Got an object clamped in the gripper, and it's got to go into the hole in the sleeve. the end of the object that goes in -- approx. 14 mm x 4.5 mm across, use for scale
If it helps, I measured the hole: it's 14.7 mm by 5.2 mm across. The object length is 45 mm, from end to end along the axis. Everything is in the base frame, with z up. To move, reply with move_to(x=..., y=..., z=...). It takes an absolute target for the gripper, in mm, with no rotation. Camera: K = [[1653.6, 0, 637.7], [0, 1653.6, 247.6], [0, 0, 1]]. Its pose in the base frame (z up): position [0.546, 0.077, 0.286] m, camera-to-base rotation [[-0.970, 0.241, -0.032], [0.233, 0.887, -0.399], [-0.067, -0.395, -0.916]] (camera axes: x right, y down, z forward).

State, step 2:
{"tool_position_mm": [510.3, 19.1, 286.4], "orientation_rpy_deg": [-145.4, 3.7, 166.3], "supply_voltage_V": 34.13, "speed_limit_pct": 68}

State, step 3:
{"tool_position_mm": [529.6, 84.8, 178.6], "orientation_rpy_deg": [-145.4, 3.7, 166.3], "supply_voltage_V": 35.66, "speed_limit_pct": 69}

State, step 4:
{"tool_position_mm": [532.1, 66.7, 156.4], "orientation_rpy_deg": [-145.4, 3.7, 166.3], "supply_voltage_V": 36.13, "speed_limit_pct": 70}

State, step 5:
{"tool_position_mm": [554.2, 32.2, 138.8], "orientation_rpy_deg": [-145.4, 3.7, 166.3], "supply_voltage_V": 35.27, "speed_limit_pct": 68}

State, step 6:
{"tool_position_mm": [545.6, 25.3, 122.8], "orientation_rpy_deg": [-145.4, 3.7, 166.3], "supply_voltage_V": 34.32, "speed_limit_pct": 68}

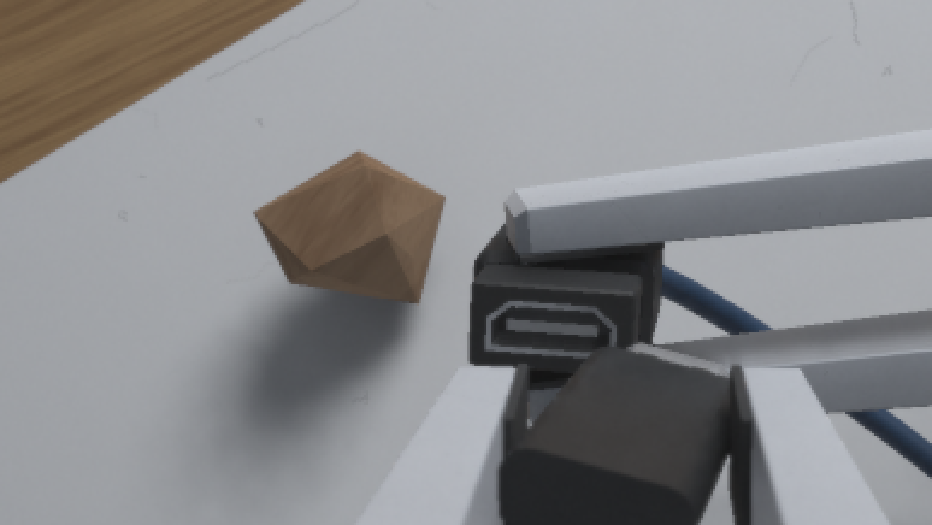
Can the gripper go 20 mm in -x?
move_to(x=525.6, y=25.3, z=122.8)
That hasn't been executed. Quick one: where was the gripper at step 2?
[510.3, 19.1, 286.4]
